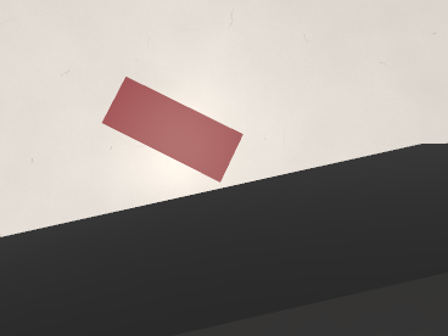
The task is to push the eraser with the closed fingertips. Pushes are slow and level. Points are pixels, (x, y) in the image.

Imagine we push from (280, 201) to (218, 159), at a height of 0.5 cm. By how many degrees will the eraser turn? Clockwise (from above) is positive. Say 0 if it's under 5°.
0
